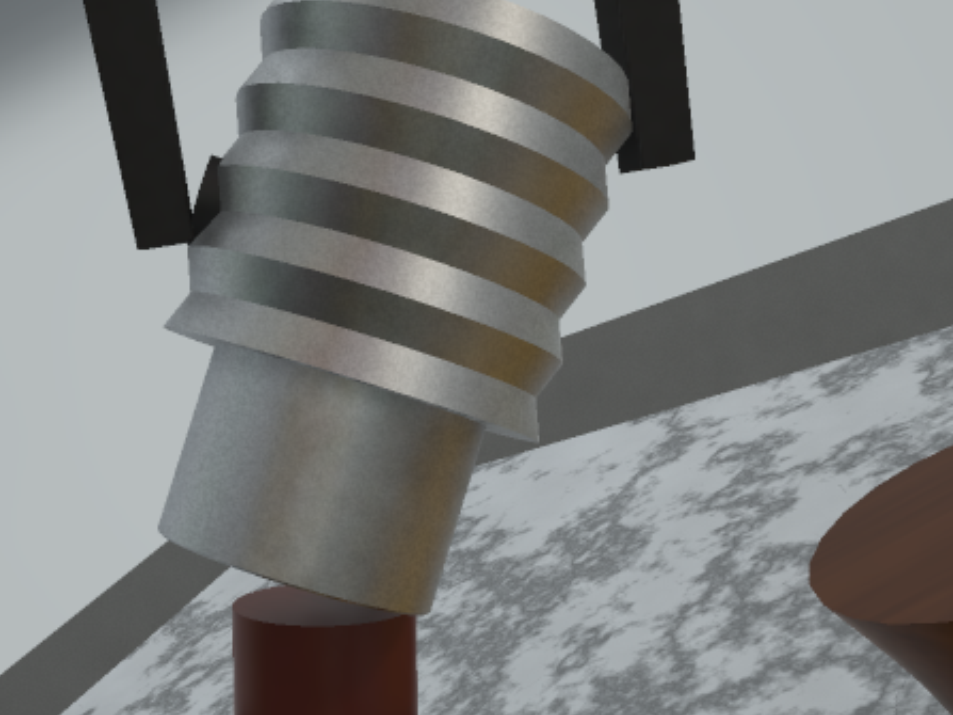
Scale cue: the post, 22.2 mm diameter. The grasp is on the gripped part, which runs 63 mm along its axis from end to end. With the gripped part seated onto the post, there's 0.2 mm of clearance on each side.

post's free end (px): (324, 602)
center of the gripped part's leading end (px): (293, 571)
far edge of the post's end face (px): (323, 582)
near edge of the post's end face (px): (325, 626)
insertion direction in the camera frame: [0.01, 1.00, 0.06]
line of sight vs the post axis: 76.6 degrees
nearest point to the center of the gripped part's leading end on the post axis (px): (323, 551)
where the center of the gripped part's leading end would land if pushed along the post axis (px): (294, 625)
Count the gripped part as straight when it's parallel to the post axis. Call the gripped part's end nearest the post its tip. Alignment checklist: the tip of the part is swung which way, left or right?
left
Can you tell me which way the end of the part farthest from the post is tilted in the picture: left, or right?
Right
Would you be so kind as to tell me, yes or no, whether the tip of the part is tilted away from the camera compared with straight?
No
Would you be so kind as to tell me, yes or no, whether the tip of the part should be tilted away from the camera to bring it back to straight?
Yes
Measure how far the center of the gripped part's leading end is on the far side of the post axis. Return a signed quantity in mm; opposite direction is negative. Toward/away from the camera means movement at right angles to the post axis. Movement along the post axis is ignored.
-10.5
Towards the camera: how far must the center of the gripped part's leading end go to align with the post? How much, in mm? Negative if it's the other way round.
-10.5
